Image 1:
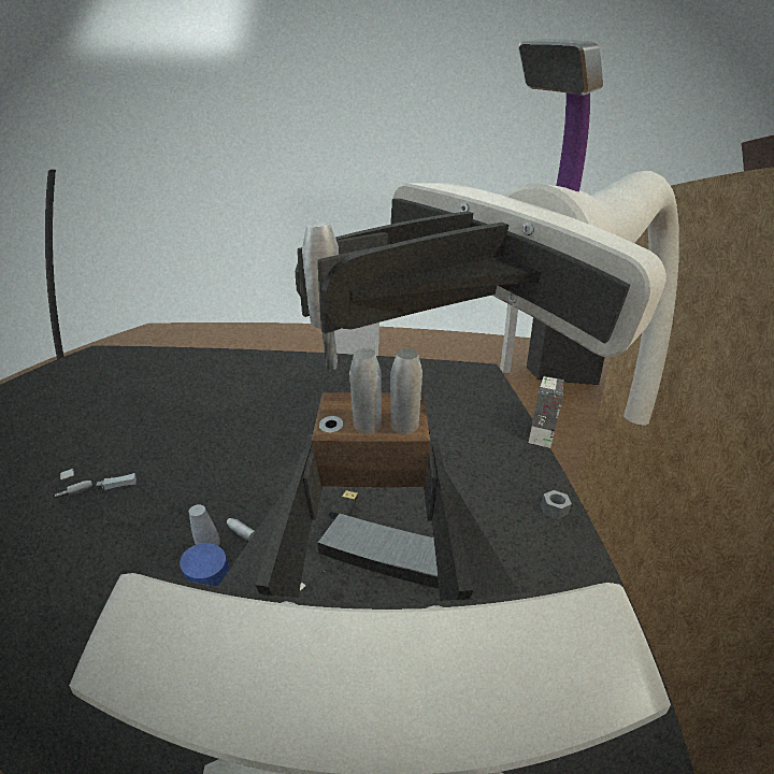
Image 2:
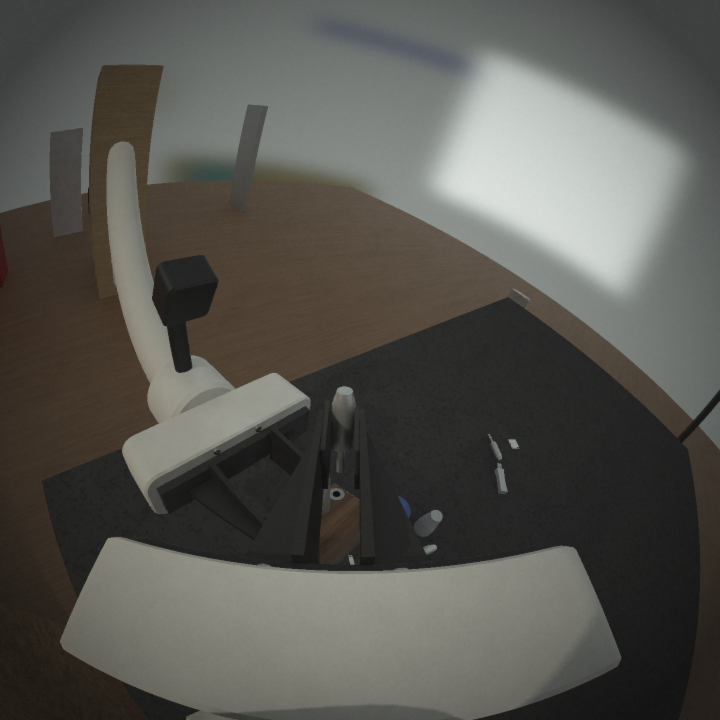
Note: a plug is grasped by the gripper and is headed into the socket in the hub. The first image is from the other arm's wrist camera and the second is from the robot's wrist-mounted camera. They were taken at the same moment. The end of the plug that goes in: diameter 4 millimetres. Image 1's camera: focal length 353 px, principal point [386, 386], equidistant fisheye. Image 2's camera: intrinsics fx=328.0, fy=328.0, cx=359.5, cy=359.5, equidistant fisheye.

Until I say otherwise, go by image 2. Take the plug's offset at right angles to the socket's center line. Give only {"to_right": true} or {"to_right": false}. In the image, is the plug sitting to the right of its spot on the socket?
{"to_right": true}

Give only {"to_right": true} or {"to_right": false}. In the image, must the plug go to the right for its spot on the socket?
{"to_right": false}

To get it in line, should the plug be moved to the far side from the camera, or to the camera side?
To the far side from the camera, 3.6 mm.
